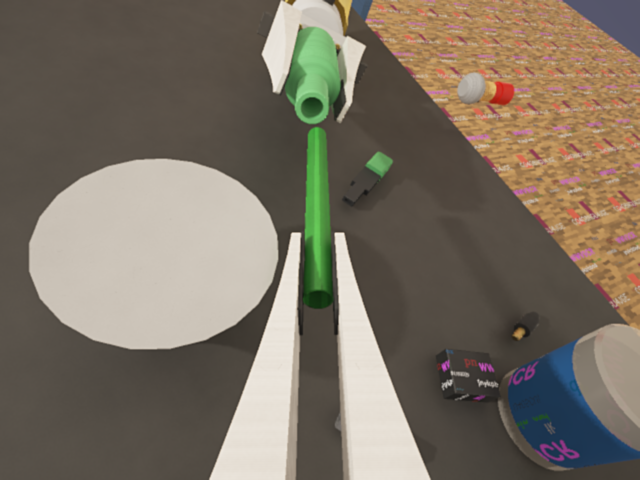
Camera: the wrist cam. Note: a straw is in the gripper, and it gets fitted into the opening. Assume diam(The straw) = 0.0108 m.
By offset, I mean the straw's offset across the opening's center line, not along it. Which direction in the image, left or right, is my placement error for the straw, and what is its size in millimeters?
Right, 3 mm

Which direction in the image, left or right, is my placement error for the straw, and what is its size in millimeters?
Right, 3 mm

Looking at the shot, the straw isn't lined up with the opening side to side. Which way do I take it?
Left

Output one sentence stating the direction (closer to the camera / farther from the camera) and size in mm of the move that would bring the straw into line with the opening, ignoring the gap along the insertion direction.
Move it 14 mm closer to the camera.

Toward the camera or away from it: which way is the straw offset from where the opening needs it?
Away

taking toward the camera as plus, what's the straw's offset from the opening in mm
-14 mm
